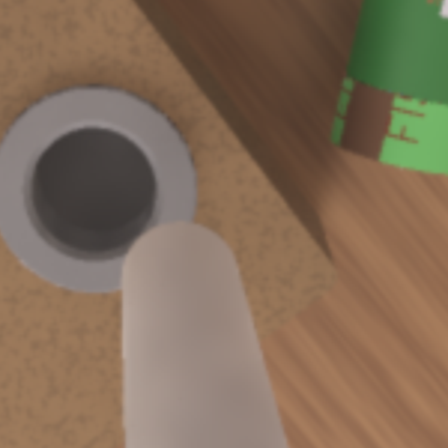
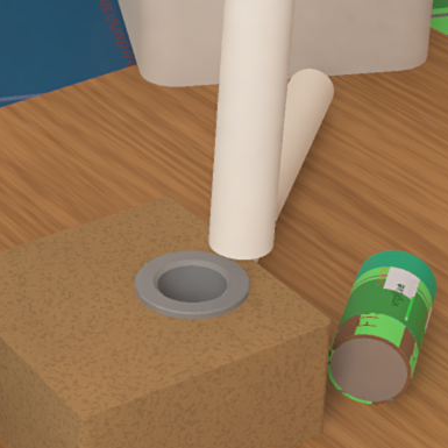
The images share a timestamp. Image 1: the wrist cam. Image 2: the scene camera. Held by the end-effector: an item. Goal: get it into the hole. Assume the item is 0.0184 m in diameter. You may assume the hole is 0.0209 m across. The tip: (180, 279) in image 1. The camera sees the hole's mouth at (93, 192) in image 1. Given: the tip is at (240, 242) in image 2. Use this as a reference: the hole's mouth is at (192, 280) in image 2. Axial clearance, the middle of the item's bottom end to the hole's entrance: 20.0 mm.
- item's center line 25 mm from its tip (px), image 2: (246, 165)
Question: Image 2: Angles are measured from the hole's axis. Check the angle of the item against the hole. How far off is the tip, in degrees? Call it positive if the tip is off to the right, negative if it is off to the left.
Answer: -2°
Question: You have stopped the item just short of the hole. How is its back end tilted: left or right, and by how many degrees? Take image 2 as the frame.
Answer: Right, 2°
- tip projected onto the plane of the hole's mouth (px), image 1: (180, 249)
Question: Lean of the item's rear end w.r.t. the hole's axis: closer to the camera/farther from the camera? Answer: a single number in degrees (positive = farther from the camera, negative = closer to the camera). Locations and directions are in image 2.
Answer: 1
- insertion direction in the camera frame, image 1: [0.00, -0.38, 0.92]
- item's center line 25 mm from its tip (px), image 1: (186, 320)
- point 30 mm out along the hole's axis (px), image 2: (193, 193)
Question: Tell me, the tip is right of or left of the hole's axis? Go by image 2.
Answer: right
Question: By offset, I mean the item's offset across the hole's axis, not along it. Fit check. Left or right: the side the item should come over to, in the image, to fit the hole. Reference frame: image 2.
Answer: Left
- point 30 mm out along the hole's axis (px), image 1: (84, 234)
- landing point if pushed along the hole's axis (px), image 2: (238, 300)
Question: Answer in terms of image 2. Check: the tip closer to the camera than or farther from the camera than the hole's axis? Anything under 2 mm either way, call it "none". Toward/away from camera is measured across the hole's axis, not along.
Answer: closer
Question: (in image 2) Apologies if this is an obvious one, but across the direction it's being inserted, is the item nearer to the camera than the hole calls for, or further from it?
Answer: nearer
